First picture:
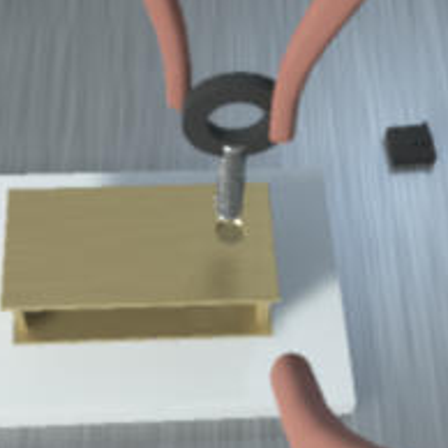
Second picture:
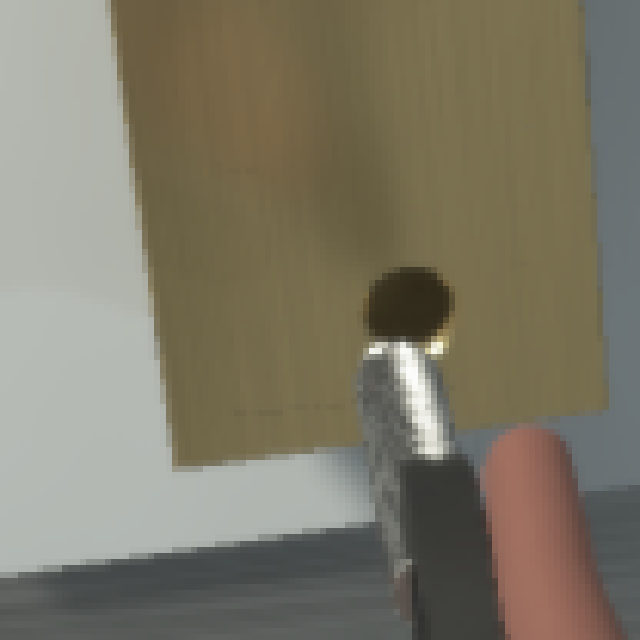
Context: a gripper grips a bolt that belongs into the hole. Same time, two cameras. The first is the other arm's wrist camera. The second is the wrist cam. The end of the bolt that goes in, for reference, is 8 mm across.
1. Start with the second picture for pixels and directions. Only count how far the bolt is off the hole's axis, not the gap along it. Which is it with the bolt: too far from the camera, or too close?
Too close to the camera, 2 mm.

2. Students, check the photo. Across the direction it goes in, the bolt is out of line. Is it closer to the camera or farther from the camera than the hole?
Closer

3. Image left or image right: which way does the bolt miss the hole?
Image left

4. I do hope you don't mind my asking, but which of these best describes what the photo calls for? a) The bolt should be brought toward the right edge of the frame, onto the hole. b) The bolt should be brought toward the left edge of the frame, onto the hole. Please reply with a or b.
a
